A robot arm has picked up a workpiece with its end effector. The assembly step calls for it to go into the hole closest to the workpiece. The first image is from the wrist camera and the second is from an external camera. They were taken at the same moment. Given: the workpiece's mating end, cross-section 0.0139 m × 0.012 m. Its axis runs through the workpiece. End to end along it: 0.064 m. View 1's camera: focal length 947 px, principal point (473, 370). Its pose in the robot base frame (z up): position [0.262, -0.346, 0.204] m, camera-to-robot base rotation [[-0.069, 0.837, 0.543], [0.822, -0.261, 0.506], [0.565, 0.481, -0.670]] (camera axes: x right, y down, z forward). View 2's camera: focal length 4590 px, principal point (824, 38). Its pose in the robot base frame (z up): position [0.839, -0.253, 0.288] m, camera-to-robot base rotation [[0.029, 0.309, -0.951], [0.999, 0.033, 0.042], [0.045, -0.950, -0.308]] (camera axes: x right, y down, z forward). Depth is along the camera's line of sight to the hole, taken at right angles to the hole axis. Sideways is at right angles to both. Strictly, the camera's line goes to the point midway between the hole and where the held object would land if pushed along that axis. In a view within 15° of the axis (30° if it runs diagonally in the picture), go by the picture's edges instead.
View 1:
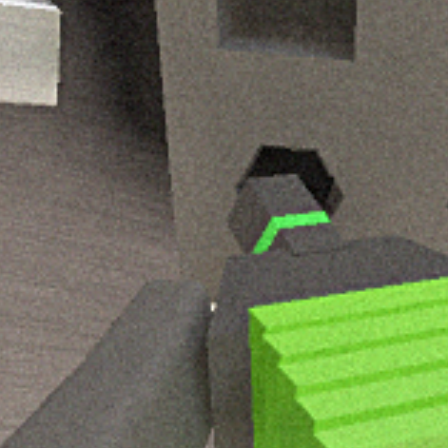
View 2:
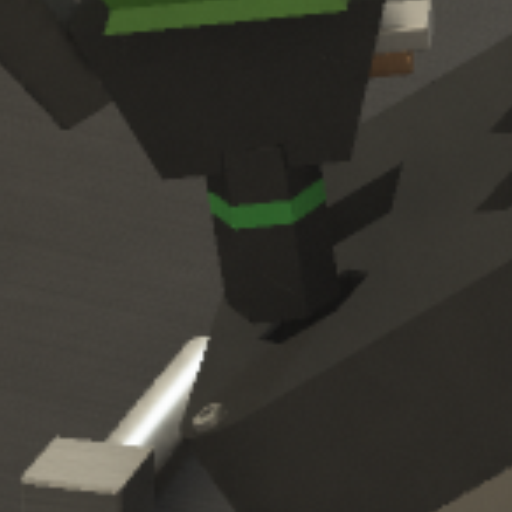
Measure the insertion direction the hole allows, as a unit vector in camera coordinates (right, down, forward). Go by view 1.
[0.00, -0.53, 0.85]
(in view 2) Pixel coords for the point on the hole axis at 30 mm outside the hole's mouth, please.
(174, 107)
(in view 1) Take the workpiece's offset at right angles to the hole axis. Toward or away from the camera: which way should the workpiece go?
Toward the camera
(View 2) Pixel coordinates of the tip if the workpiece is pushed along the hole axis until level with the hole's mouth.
(297, 320)
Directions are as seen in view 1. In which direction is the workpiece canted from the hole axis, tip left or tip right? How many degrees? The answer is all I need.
26 degrees left
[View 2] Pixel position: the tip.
(283, 301)
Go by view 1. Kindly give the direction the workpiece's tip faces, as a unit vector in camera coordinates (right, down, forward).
[-0.43, -0.57, 0.70]
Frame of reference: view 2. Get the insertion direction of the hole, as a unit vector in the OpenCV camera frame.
[0.53, 0.81, 0.27]
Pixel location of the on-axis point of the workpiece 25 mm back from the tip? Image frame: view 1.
(327, 300)
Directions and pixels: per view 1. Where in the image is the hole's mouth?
(289, 192)
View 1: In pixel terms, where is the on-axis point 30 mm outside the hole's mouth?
(249, 286)
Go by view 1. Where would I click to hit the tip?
(271, 212)
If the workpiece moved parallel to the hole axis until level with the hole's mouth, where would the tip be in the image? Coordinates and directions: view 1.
(275, 204)
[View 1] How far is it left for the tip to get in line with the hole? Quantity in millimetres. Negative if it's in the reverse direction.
-1.2
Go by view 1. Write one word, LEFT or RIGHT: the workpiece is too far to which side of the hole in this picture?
LEFT
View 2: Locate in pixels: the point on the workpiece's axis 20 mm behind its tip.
(259, 149)
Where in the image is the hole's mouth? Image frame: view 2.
(313, 306)
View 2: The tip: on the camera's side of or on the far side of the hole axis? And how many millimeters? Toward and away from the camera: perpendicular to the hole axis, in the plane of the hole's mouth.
1.3 mm to the camera's side
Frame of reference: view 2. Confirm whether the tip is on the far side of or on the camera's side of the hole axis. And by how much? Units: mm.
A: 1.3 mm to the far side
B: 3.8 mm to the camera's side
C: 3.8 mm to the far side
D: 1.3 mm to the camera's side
D
